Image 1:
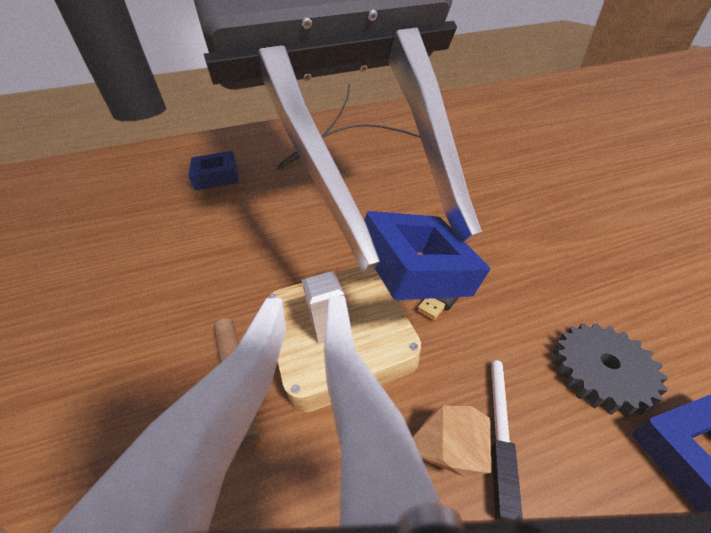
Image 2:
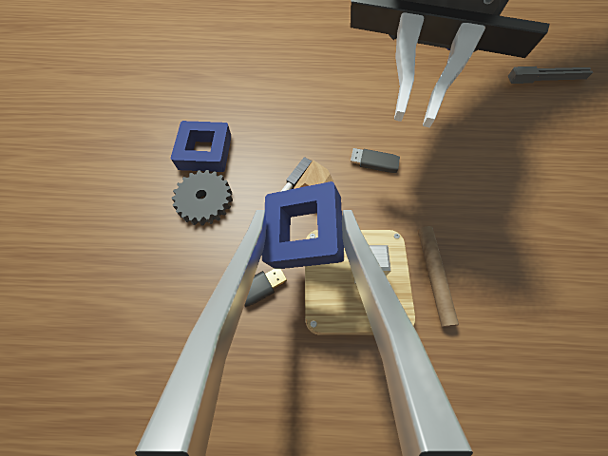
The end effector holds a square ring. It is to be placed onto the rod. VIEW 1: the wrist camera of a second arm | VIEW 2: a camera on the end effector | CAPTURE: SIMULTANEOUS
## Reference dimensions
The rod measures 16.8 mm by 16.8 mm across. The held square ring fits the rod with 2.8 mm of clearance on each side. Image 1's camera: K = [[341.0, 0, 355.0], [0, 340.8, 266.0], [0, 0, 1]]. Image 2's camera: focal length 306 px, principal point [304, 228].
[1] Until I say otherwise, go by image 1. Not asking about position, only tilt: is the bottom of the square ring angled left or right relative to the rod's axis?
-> Left
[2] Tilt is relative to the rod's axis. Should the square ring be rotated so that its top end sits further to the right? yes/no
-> no
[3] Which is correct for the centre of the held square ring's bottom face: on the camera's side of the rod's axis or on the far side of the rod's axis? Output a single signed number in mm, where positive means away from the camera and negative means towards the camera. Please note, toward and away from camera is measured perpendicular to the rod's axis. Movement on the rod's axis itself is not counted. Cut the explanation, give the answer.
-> 1.7
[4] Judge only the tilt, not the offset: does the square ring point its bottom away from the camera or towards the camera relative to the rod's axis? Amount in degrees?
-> Towards, 8°
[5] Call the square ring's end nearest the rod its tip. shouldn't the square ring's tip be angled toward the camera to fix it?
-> no
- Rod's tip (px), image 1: [321, 284]
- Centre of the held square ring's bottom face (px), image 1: [413, 266]
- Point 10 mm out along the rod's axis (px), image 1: [319, 269]
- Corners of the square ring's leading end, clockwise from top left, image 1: [356, 238], [428, 241], [475, 296], [393, 301]
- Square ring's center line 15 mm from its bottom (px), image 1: [426, 240]
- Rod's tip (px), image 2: [376, 256]
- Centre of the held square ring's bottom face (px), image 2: [307, 231]
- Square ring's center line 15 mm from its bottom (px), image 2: [298, 221]
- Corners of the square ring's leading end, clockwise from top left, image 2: [276, 205], [340, 193], [344, 262], [273, 270]
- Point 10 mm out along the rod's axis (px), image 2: [380, 251]
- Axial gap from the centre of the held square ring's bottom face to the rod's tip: 7.8 mm
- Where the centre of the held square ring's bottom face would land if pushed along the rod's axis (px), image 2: [307, 236]
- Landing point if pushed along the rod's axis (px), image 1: [412, 278]
